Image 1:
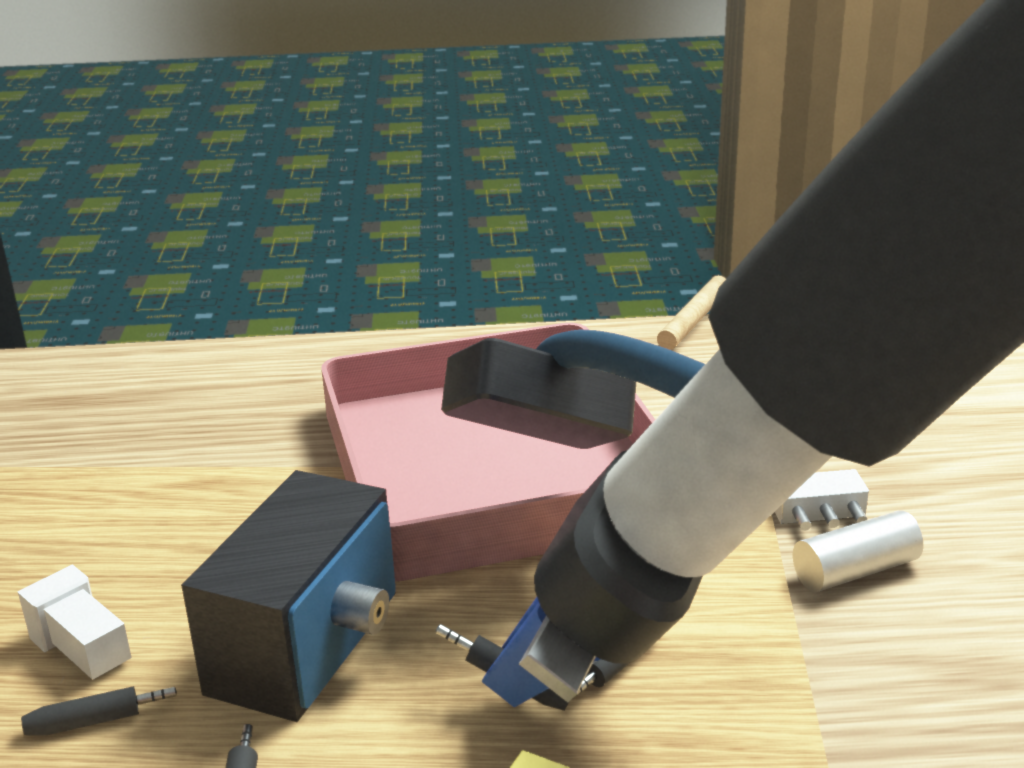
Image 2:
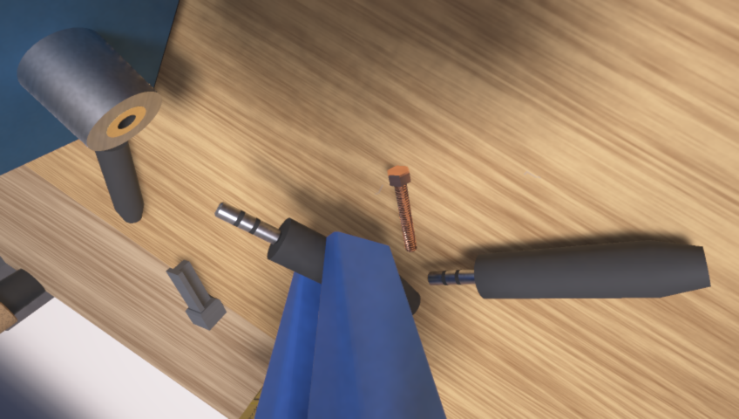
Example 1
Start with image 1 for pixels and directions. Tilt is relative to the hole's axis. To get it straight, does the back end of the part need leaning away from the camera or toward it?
Toward the camera
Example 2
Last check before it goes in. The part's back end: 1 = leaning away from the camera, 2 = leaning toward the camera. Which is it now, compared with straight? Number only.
1
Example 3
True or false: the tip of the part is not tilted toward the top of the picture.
False
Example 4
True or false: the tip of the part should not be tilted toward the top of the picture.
True
